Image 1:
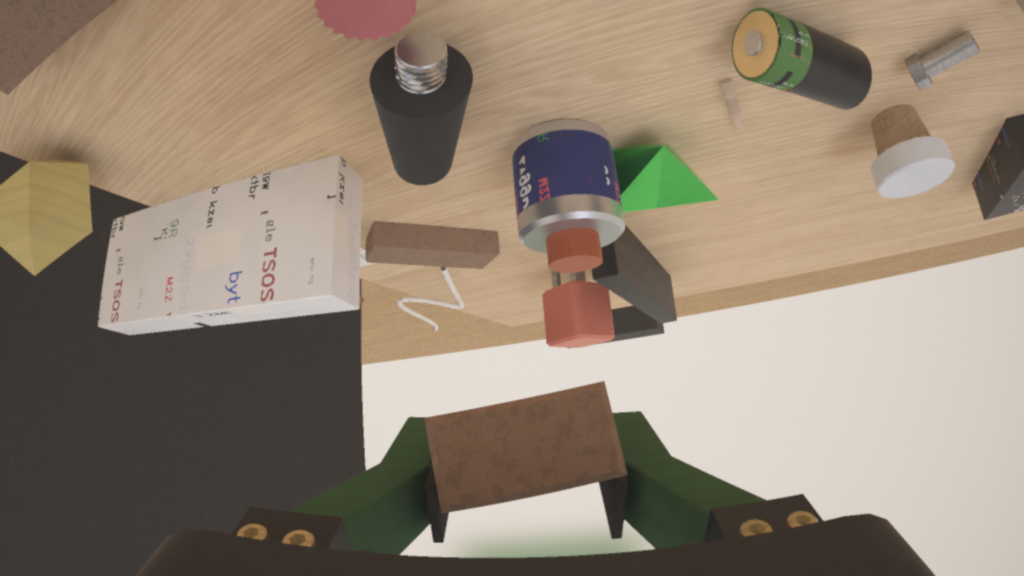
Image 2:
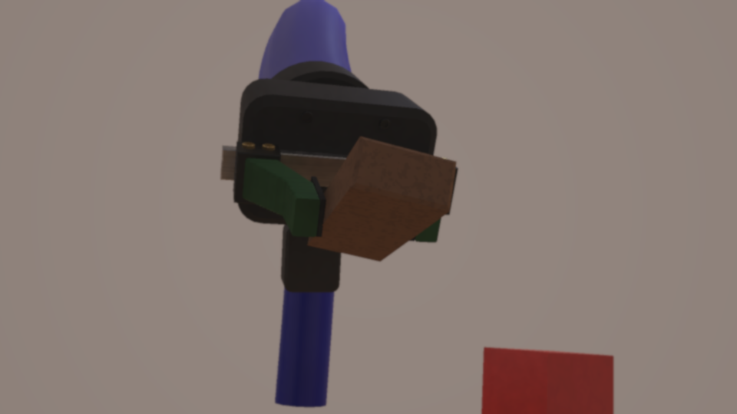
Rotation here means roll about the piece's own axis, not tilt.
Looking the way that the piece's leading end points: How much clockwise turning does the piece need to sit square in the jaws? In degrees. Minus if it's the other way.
+11
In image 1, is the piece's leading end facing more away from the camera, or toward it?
Away
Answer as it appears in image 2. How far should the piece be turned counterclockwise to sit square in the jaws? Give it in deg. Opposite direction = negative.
+11
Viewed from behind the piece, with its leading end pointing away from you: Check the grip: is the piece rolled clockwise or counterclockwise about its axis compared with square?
Counterclockwise
